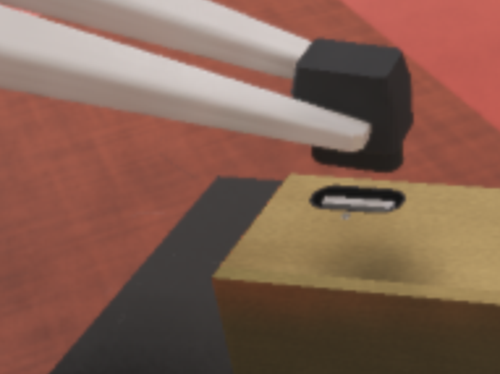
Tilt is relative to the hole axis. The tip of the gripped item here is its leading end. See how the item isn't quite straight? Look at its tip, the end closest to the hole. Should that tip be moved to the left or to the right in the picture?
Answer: Right
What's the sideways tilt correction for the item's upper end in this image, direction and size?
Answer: Left, 3°
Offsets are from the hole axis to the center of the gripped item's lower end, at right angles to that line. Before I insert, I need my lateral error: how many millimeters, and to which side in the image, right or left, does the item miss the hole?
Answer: 1.3 mm, right
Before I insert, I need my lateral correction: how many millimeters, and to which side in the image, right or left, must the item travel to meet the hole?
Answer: 1.3 mm, left
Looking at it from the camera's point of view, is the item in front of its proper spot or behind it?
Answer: front
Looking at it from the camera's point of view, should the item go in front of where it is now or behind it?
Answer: behind
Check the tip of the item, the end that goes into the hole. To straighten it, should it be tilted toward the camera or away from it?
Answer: Toward the camera
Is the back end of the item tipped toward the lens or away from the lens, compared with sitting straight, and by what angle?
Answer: Toward the lens, 6°
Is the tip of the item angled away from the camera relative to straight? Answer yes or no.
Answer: yes
